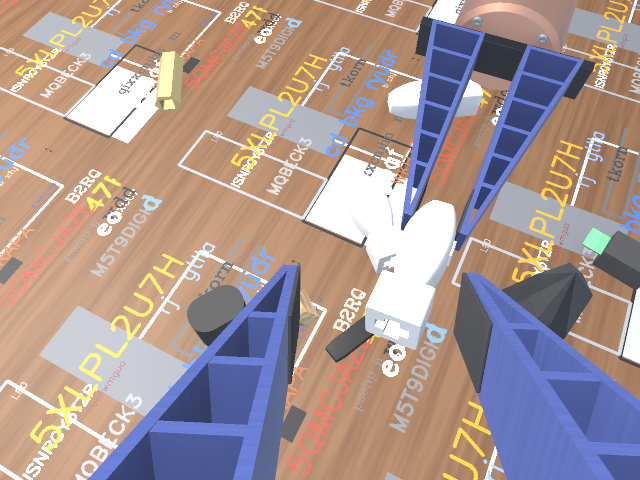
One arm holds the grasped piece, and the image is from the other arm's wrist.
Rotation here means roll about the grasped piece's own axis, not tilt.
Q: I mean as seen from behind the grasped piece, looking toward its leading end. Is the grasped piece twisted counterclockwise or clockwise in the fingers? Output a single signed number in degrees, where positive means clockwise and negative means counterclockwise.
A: 6
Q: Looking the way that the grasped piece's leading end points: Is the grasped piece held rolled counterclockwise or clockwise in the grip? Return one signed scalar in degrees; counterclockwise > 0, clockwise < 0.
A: -6
